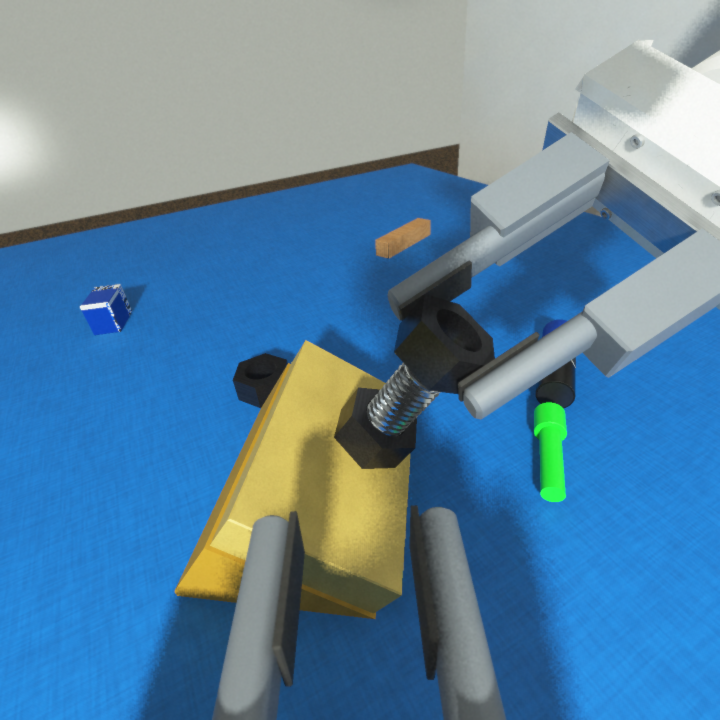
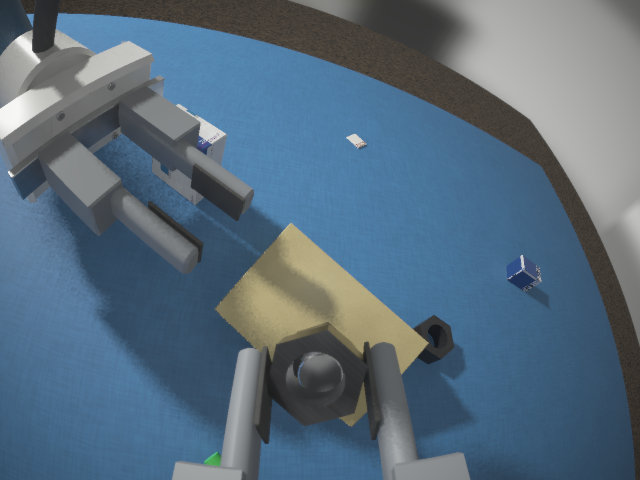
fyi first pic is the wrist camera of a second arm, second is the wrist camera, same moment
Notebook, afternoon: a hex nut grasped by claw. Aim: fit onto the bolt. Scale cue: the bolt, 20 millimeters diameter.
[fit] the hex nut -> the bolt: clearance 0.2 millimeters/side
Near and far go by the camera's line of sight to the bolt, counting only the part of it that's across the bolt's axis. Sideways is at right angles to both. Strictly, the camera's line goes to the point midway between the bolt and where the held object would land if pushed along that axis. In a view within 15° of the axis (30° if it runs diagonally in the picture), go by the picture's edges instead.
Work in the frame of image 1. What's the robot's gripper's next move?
Tilt the hex nut's back end 2° to the left, pivoting on its leading end. Shift the hex nut 2 mm to the right and 5 mm away from the viewer. Then push it straight on.
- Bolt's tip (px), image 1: (426, 372)
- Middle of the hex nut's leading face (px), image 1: (430, 359)
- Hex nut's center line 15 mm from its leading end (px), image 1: (455, 333)
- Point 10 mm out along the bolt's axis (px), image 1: (440, 356)
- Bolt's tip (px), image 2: (320, 375)
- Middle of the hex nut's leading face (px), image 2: (318, 368)
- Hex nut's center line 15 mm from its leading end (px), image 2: (316, 378)
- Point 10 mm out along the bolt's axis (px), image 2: (320, 382)
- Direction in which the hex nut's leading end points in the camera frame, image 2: [0.06, 0.14, 0.99]
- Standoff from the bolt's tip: 9 mm
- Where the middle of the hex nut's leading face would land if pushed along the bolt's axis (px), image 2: (319, 362)
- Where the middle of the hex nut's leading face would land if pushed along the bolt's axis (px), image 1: (417, 374)
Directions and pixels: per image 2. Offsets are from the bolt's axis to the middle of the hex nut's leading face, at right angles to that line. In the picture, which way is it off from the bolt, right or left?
left
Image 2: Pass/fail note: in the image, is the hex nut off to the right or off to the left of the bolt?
Off to the left
